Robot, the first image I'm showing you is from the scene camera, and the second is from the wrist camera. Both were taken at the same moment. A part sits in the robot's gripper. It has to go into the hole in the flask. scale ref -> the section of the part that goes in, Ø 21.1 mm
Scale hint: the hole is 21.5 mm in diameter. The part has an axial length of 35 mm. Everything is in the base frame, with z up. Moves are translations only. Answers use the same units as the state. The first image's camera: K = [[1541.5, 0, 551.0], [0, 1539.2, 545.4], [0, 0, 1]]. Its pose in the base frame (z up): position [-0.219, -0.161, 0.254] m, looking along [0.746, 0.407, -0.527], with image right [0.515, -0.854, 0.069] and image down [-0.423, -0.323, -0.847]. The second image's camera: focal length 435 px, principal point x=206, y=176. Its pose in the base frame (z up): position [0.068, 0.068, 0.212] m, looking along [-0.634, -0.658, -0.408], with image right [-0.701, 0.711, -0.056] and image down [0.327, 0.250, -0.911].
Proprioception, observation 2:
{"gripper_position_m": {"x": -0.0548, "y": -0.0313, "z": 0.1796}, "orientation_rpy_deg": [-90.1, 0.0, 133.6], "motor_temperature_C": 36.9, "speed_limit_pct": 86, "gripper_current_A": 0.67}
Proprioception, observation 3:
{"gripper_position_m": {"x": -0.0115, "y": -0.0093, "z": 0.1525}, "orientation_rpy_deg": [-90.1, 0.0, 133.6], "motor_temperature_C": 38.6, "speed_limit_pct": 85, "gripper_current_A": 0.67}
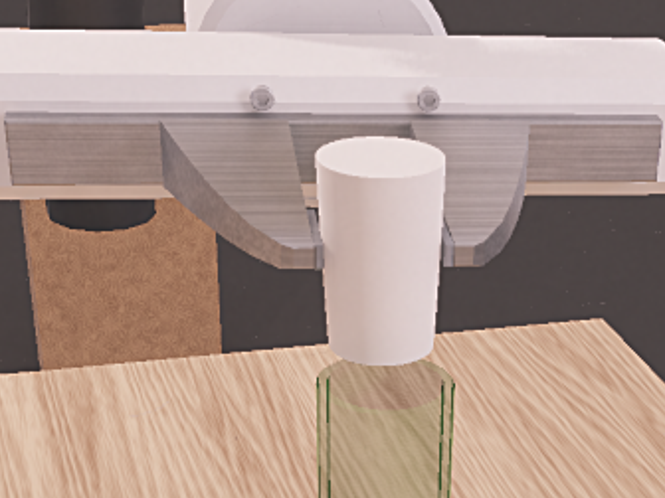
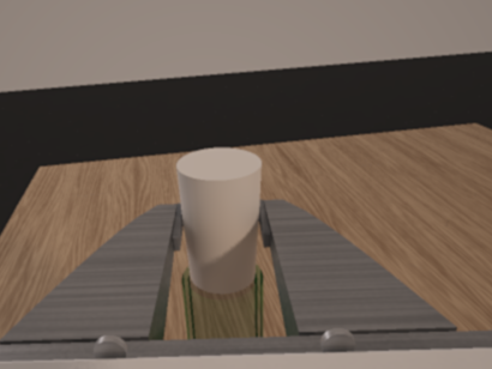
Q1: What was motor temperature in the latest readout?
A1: 38.6 C

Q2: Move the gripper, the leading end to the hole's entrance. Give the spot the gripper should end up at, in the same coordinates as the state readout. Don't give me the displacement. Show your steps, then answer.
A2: Now at {"x": -0.0115, "y": -0.0093, "z": 0.1525}
Move by {"x": -0.0037, "y": -0.0038, "z": -0.0056}
x: -0.0115 - 0.0037 = -0.0152
y: -0.0093 - 0.0038 = -0.0131
z: 0.1525 - 0.0056 = 0.1469
So: {"x": -0.0152, "y": -0.0131, "z": 0.1469}
